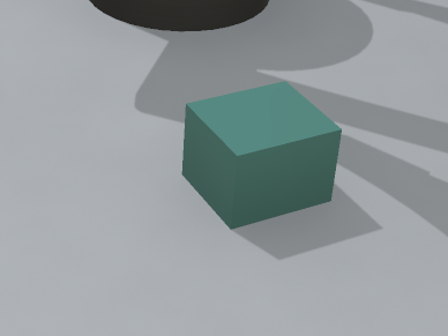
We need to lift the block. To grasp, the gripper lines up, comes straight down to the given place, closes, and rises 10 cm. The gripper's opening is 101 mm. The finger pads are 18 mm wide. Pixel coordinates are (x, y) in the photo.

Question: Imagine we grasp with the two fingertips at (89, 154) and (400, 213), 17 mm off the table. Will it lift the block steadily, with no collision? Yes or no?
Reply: No
